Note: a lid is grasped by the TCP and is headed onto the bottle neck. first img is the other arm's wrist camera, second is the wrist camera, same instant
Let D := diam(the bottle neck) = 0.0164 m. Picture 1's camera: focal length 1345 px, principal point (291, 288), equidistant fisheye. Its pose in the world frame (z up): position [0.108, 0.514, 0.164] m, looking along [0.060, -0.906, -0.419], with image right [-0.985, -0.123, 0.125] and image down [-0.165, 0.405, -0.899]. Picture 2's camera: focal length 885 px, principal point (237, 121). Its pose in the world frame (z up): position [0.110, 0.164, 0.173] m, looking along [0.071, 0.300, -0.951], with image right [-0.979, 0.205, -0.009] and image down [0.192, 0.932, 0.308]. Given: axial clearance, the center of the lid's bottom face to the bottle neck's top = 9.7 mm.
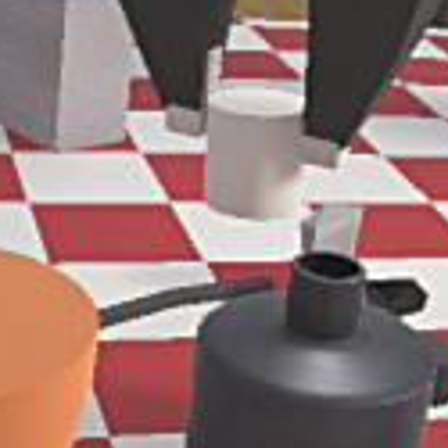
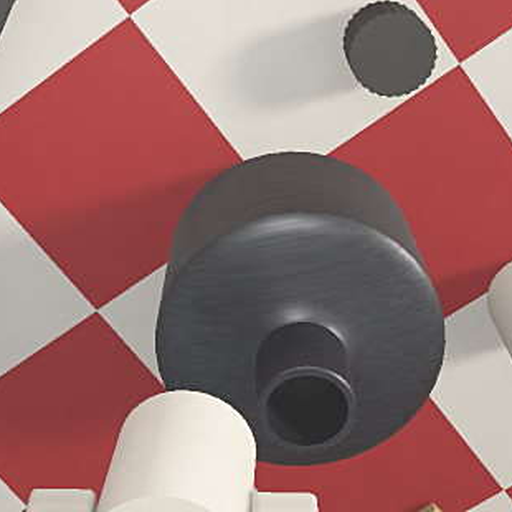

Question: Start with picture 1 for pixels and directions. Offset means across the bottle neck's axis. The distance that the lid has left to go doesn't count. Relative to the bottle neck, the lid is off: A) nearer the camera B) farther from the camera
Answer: B
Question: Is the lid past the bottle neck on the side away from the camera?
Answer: Yes
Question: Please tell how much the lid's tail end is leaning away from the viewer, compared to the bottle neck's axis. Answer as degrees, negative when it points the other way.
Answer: 1
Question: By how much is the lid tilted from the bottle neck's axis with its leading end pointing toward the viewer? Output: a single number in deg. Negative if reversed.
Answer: 1
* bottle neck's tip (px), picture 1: (329, 265)
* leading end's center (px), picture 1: (252, 202)
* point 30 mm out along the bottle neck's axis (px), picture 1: (349, 132)
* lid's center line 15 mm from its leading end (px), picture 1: (256, 135)
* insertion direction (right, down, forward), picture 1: [-0.12, 0.90, 0.42]
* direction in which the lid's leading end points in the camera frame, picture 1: [-0.07, 0.91, 0.40]
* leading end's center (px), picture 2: (187, 448)
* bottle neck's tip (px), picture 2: (306, 411)
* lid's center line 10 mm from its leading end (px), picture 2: (178, 495)
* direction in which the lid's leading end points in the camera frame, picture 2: [0.07, -0.30, 0.95]
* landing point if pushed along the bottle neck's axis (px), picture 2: (191, 409)
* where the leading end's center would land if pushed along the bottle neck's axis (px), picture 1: (247, 244)
